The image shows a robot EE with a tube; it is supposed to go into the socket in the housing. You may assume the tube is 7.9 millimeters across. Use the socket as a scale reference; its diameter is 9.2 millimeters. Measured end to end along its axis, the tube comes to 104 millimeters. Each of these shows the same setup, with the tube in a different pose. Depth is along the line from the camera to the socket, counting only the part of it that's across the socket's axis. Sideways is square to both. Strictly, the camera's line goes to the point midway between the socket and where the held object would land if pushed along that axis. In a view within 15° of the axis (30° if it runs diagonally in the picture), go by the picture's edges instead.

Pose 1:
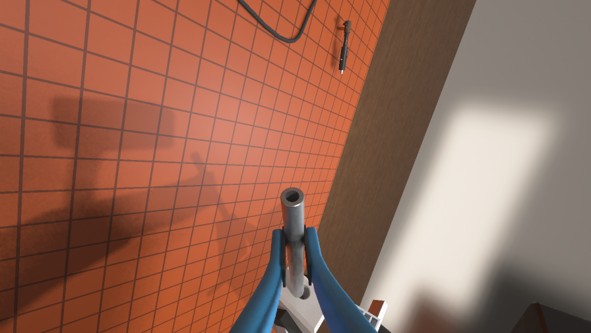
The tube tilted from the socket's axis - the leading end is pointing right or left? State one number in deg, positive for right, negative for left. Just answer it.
15.5
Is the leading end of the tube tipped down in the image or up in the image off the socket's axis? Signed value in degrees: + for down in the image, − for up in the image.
-1.7

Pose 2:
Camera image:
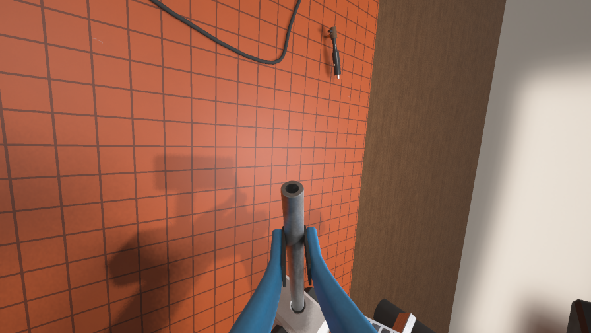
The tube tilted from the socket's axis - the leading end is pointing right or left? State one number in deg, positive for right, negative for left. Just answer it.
-0.2
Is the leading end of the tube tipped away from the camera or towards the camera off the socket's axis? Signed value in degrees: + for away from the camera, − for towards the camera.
0.0

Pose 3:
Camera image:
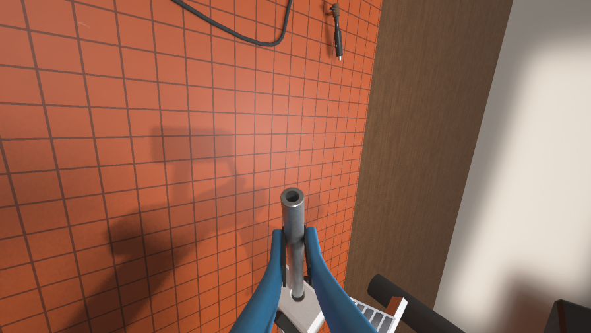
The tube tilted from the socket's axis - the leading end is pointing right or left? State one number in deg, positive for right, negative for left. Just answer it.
0.0
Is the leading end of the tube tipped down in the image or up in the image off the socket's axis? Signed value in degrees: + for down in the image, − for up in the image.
0.0

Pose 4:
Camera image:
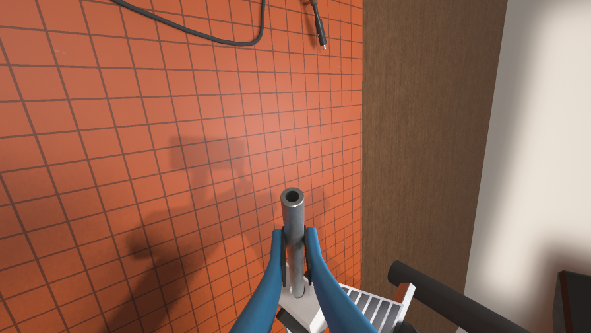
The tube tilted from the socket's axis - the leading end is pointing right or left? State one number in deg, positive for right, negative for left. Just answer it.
-6.7

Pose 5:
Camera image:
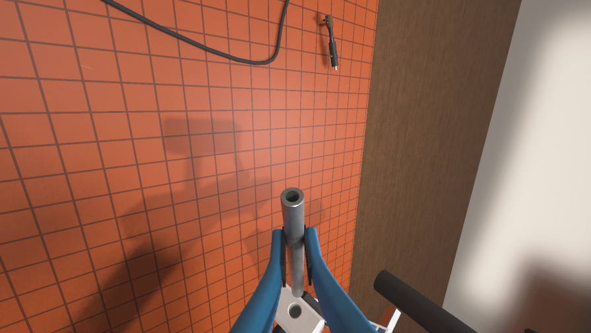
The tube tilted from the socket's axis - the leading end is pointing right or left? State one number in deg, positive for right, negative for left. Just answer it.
-2.9
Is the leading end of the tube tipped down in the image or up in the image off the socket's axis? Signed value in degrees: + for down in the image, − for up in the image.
2.3

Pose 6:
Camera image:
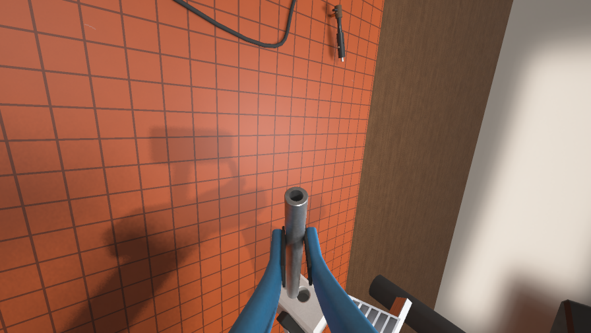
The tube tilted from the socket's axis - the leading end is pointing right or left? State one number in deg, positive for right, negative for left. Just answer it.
-2.5
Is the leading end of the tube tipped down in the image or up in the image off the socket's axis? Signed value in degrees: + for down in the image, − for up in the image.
0.3

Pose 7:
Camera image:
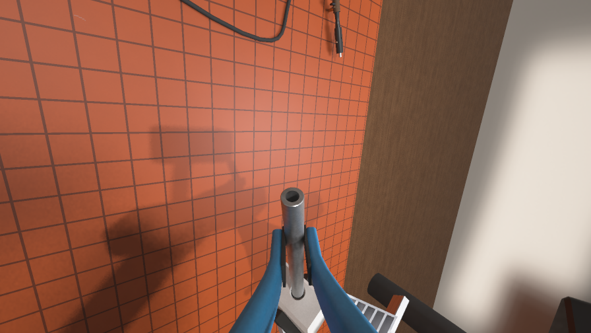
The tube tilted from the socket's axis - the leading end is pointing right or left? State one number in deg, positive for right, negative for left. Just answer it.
0.1
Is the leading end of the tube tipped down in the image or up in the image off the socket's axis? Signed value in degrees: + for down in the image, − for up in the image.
0.1
